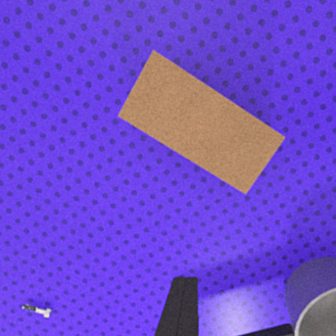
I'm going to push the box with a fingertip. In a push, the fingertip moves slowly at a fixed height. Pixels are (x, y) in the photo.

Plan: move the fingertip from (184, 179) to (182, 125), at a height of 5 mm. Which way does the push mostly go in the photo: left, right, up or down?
up

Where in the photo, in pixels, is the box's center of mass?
(203, 125)

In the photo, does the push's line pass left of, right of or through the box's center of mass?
Left of it

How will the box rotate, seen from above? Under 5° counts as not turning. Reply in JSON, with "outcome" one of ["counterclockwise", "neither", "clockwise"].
{"outcome": "clockwise"}
